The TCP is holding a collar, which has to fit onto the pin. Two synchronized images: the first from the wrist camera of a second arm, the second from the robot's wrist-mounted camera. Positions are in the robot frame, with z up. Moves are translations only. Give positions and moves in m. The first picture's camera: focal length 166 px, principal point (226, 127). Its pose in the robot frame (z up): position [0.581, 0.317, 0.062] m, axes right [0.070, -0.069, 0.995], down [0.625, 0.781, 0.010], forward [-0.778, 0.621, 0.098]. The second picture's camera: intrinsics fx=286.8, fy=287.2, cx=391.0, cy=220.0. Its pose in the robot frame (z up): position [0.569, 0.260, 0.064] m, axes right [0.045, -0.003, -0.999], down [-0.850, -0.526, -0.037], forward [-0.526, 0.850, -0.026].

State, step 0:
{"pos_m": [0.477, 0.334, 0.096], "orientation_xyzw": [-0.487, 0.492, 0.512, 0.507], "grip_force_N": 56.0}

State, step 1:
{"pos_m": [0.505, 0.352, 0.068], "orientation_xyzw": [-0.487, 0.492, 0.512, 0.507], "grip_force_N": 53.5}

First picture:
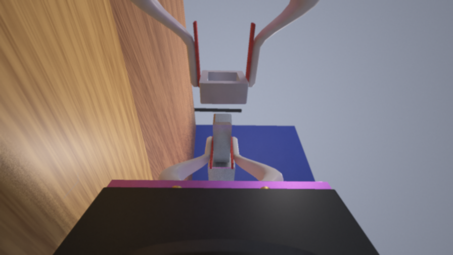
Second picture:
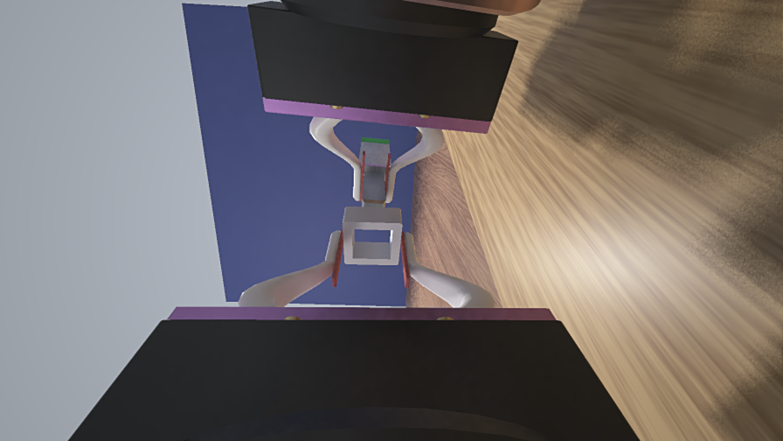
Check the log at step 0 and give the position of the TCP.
[0.477, 0.334, 0.096]

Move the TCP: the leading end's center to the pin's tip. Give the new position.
[0.505, 0.366, 0.069]

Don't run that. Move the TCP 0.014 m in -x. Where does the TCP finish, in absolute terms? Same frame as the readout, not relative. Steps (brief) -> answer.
Now at [0.505, 0.352, 0.068]
Move by [-0.014, 0.000, 0.000]
x: 0.505 - 0.014 = 0.491
y: 0.352 + 0.000 = 0.352
z: 0.068 + 0.000 = 0.068
Final answer: [0.491, 0.352, 0.068]
